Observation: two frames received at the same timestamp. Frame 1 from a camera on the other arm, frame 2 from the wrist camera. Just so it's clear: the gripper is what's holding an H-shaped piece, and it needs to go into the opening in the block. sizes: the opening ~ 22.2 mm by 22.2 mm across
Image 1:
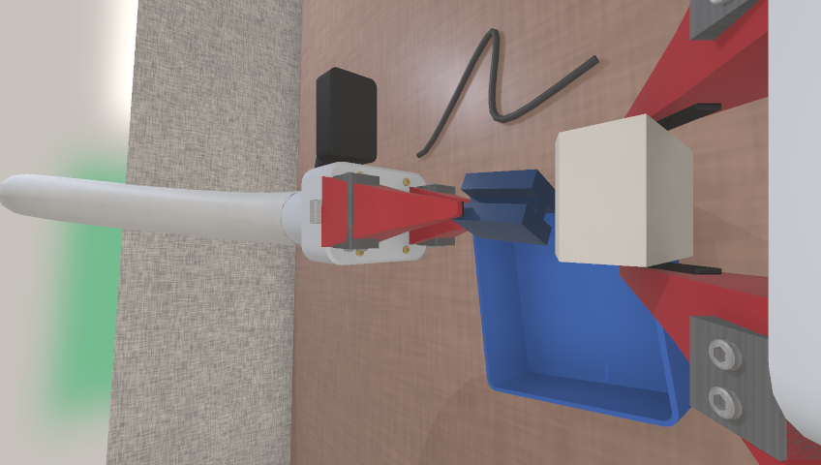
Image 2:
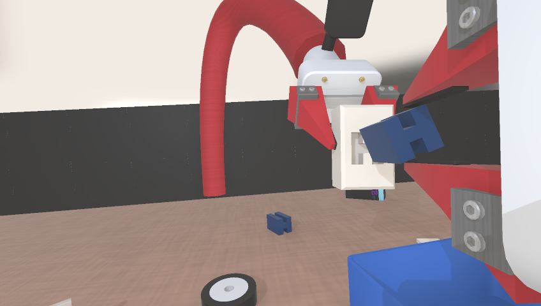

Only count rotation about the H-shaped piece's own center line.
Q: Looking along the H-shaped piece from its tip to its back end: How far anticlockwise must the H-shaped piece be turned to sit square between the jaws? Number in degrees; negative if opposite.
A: 22
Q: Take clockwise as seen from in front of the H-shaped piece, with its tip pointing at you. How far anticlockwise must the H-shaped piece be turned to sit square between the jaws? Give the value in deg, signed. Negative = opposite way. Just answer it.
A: 22
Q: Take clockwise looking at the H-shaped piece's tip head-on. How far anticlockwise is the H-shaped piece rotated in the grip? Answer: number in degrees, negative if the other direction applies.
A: -22
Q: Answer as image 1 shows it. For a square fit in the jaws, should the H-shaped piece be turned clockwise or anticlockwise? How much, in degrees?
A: anticlockwise, 22 degrees
